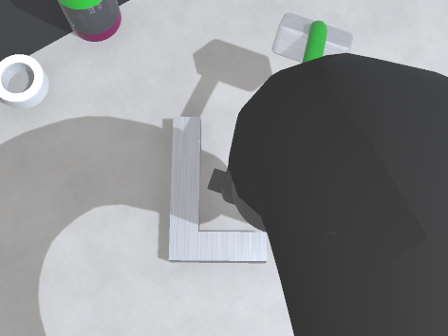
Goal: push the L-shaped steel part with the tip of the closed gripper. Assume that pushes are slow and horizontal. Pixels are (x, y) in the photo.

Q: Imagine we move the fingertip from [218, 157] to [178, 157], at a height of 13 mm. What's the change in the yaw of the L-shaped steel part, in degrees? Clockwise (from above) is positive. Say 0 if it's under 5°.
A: -18
